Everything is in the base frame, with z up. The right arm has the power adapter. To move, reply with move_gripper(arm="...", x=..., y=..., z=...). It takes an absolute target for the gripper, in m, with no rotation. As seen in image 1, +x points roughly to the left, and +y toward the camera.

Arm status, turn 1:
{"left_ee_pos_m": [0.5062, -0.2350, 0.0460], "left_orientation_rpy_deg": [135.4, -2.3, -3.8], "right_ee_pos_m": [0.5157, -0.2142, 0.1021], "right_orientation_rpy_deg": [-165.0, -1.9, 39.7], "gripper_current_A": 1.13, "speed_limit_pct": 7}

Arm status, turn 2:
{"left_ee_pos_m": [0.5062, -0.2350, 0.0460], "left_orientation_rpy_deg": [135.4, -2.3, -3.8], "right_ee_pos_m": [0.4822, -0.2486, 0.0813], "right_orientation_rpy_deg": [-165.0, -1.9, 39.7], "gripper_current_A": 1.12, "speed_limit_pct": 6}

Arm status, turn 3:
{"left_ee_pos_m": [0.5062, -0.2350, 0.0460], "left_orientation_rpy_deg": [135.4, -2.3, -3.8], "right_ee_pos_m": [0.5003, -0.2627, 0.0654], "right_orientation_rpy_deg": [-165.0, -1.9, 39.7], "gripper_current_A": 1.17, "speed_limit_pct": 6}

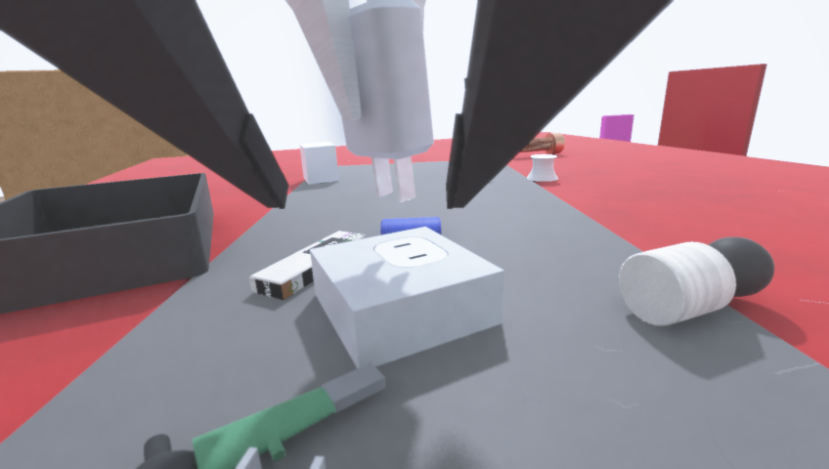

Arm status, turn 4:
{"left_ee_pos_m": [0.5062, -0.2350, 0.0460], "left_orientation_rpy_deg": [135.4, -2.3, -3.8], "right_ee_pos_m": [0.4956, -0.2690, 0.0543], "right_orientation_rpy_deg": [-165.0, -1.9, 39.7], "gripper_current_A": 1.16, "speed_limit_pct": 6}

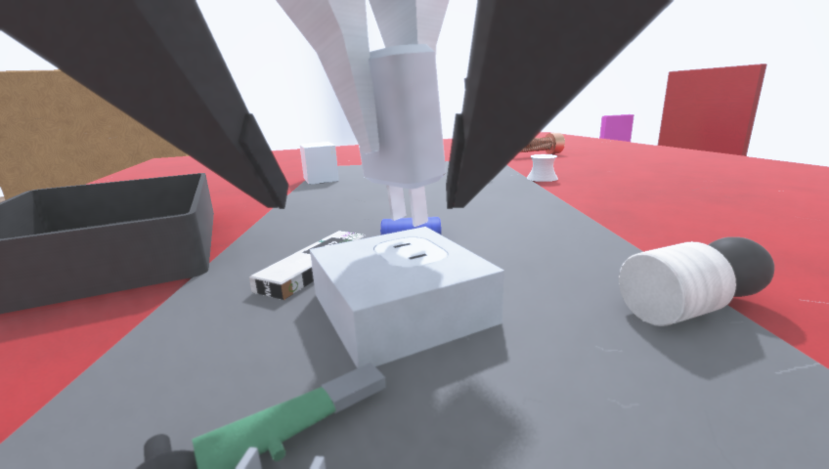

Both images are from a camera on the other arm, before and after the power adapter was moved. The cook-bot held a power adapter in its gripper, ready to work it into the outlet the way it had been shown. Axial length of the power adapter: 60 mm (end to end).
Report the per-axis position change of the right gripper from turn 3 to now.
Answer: [-0.0047, -0.0063, -0.0111]

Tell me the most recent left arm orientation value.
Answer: [135.4, -2.3, -3.8]

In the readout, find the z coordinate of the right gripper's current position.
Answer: 0.0543
